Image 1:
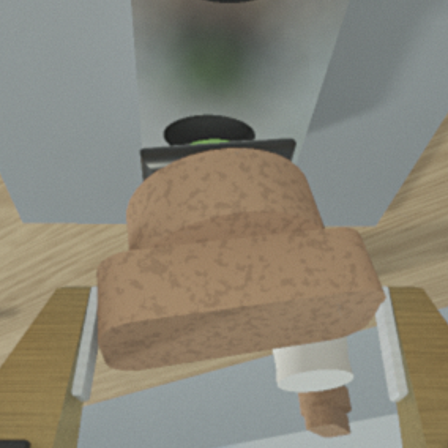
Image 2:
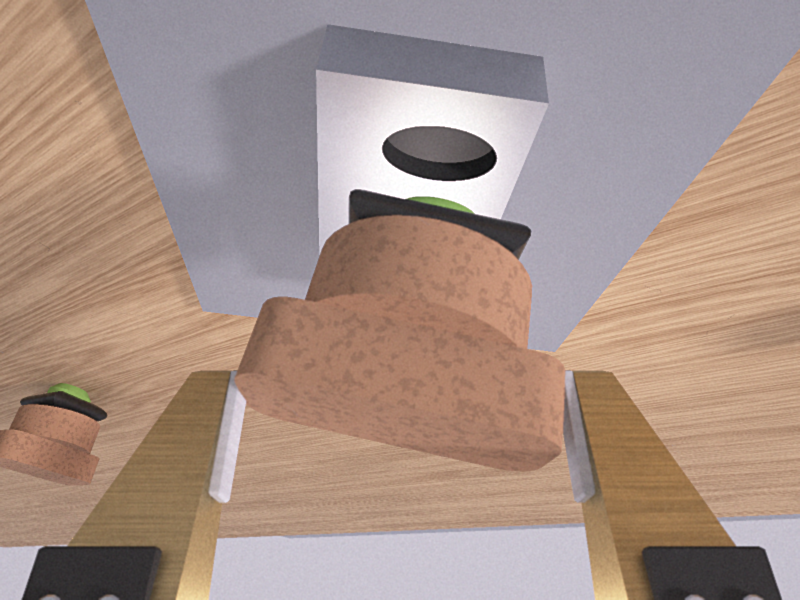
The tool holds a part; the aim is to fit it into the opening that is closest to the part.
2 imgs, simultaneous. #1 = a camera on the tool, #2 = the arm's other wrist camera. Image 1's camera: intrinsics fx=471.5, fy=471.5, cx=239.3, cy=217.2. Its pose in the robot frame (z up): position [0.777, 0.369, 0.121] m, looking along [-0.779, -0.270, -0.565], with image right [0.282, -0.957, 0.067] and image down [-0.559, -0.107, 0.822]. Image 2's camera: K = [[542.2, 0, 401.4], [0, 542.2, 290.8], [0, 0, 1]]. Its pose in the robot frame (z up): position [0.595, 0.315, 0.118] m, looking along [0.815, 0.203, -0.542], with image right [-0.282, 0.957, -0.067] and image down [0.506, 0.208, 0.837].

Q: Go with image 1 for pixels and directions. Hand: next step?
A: Tilt the part's back end 7° to the left, pivoting on its tip. Shift the part 0.6 mm to the right and 5.9 mm further from the camera. Then slide it straight in.

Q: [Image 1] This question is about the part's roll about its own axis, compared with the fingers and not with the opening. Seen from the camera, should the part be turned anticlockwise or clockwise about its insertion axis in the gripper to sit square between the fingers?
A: Anticlockwise

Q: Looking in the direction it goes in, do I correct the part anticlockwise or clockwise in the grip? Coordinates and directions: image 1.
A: anticlockwise

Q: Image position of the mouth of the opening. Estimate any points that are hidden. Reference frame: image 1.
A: [209, 136]

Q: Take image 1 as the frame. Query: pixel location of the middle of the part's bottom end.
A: [208, 155]

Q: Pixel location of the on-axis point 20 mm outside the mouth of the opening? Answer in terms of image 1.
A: [212, 190]

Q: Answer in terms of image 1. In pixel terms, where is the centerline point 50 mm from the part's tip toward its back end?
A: [246, 328]

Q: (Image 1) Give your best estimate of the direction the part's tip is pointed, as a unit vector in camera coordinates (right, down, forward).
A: [-0.19, -0.79, 0.58]

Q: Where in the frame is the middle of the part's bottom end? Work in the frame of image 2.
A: [438, 213]

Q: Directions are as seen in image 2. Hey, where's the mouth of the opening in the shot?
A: [439, 155]

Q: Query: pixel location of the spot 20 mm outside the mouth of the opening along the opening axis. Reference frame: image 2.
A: [436, 220]

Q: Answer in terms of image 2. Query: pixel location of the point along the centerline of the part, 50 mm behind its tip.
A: [394, 422]

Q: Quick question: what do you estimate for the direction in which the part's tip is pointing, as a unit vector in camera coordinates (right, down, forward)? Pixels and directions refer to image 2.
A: [0.19, -0.84, 0.51]

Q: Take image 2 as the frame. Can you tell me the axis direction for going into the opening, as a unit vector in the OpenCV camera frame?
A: [0.07, -0.84, 0.54]

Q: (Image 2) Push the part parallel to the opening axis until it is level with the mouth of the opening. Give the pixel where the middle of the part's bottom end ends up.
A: [439, 173]

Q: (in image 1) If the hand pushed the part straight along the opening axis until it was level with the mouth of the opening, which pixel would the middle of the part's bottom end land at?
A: [207, 121]
